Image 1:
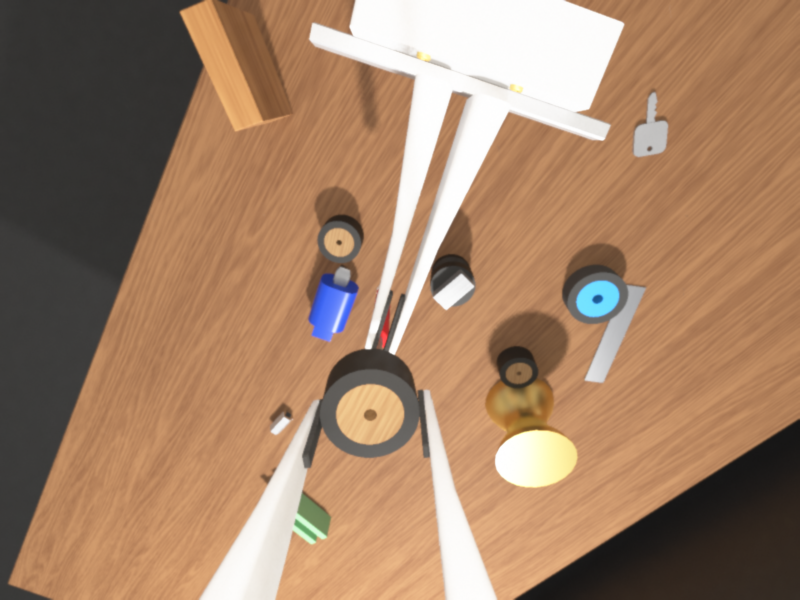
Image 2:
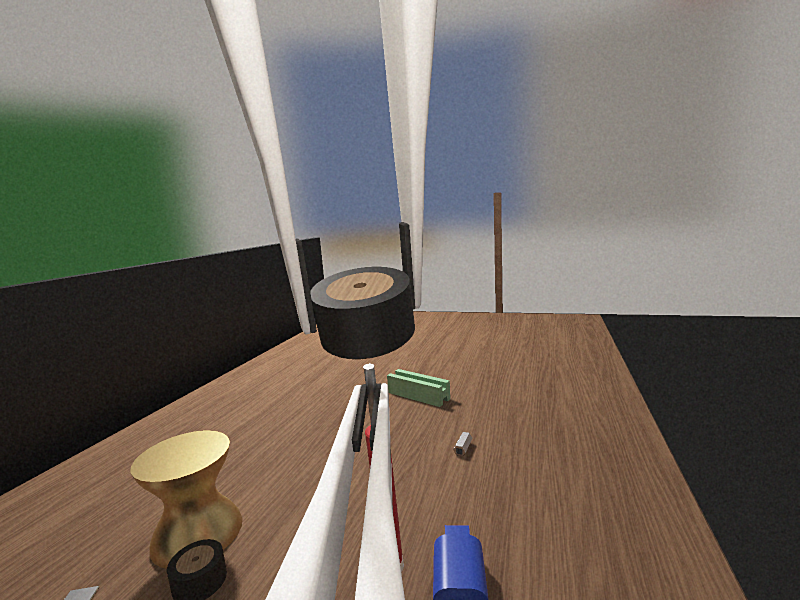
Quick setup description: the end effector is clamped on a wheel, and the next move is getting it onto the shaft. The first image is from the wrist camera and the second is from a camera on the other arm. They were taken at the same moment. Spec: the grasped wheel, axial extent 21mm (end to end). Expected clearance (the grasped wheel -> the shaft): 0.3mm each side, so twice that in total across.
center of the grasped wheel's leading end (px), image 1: (370, 388)
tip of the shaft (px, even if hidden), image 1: (376, 368)
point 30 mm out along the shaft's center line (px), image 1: (372, 406)
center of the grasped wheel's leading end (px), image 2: (368, 333)
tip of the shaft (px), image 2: (368, 366)
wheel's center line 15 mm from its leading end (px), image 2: (362, 299)
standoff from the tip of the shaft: 13.1 mm
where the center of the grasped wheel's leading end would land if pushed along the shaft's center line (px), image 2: (371, 362)
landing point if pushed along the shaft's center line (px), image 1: (372, 373)

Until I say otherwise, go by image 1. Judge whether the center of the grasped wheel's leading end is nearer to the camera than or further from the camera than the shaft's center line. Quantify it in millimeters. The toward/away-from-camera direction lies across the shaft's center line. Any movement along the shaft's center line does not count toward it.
2.5 mm further

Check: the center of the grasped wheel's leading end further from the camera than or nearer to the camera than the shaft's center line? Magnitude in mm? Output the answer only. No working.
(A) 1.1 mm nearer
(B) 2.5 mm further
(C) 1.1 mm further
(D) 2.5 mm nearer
B

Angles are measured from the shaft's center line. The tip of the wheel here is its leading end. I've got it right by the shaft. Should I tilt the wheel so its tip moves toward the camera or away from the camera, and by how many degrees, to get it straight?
Tip toward the camera, 4°

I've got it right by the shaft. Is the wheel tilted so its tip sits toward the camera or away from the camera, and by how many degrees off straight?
Tip away from the camera, 4°

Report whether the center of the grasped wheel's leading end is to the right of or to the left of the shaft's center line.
left

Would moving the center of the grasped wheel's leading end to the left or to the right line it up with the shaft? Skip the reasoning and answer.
right

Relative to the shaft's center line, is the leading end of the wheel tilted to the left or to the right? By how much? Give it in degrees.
3° left

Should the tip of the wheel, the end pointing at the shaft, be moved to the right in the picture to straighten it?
Yes

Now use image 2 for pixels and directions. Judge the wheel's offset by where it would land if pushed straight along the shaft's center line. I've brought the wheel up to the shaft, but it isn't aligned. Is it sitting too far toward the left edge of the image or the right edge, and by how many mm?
The right edge, 1.3 mm
